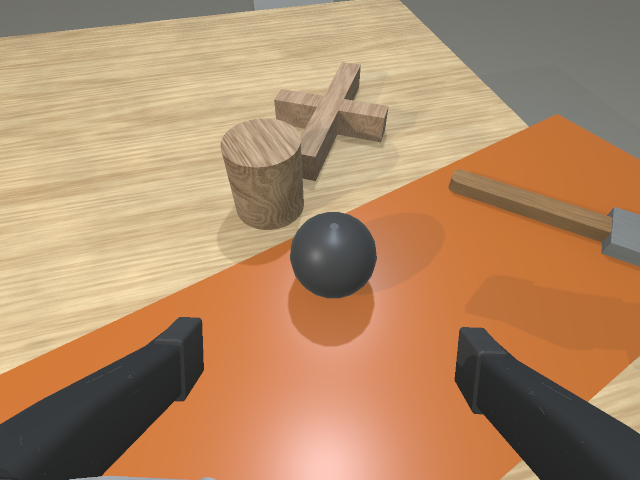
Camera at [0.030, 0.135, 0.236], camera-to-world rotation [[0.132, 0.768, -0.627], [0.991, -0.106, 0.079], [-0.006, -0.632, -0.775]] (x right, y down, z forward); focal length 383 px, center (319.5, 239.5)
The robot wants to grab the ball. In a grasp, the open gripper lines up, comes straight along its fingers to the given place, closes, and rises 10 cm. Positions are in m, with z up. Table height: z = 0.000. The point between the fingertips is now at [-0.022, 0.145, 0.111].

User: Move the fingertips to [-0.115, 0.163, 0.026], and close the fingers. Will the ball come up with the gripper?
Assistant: Yes.

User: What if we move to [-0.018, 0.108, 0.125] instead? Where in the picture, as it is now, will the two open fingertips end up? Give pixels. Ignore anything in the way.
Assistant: [68, 355] and [355, 366]

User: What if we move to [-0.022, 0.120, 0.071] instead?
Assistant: [166, 392] and [371, 401]

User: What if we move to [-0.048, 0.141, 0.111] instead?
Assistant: [198, 284] and [424, 291]

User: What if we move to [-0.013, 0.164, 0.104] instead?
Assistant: [264, 370] and [515, 380]
